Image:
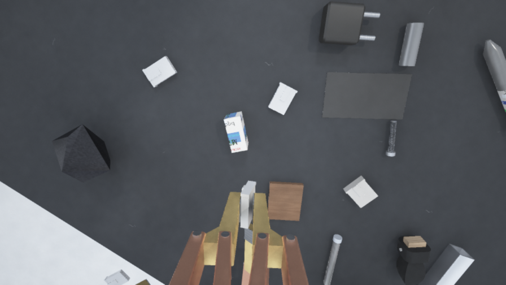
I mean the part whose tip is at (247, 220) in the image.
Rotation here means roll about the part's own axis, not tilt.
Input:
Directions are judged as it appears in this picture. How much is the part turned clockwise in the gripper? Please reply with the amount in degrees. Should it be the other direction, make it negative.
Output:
13
